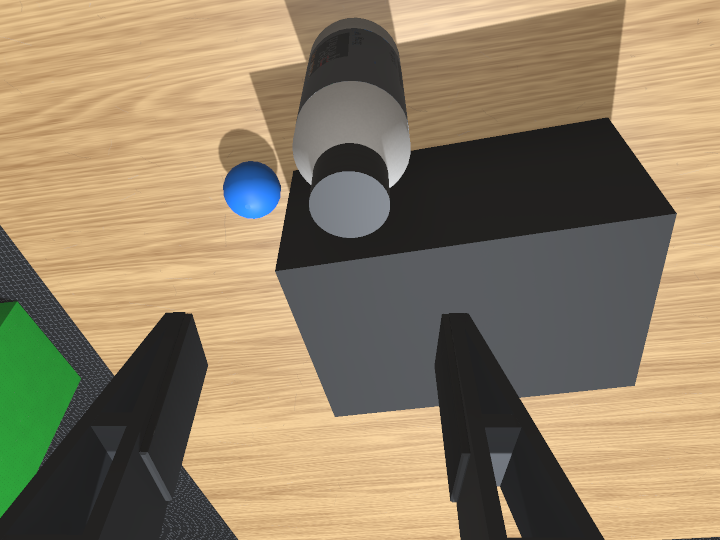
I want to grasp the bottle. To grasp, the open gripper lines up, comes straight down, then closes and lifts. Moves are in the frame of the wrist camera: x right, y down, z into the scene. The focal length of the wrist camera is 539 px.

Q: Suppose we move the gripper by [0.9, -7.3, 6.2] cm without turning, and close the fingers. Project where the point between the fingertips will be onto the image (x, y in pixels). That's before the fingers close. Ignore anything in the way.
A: [360, 100]

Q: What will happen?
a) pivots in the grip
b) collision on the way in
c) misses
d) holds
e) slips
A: c
